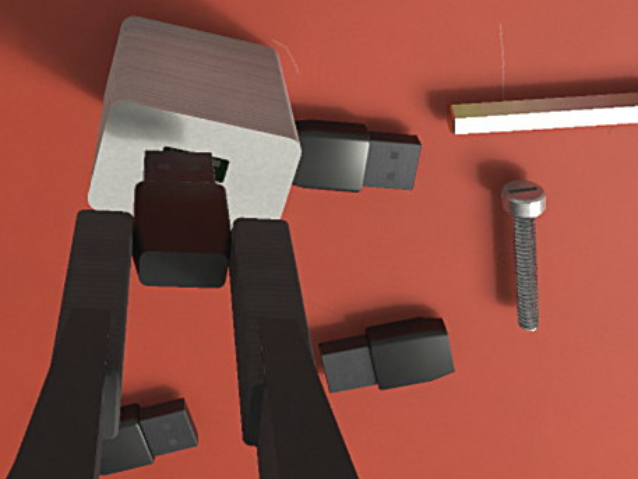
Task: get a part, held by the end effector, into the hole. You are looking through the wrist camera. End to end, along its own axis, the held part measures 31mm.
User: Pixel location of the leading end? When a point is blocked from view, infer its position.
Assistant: (177, 161)
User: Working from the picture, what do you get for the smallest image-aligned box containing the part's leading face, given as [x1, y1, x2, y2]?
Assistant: [143, 149, 212, 174]
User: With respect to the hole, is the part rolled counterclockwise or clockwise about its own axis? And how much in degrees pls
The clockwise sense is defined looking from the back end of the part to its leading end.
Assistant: Counterclockwise, 11 degrees
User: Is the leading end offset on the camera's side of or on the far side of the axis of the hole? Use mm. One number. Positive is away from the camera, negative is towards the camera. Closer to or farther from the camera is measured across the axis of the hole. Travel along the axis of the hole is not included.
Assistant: -4
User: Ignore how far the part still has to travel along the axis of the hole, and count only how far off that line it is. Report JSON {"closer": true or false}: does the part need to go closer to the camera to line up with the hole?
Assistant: {"closer": false}
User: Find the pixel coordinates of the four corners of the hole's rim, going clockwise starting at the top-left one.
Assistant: (163, 145), (230, 160), (223, 183), (157, 169)
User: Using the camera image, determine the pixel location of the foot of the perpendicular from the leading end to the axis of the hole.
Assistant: (194, 180)
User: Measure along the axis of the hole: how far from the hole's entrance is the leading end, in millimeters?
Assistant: 5 mm
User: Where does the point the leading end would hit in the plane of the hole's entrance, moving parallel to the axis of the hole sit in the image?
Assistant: (177, 146)
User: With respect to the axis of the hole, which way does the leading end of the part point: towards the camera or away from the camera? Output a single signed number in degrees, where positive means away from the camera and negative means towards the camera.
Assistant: 0
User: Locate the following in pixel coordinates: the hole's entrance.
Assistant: (193, 164)
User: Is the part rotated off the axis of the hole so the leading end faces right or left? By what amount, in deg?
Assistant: Left, 1 degree
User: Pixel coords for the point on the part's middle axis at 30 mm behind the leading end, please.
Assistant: (182, 266)
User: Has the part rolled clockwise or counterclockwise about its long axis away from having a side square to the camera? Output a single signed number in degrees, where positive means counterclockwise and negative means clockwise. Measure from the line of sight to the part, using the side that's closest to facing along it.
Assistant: -6
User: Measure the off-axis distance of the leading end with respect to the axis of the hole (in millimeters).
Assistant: 5 mm
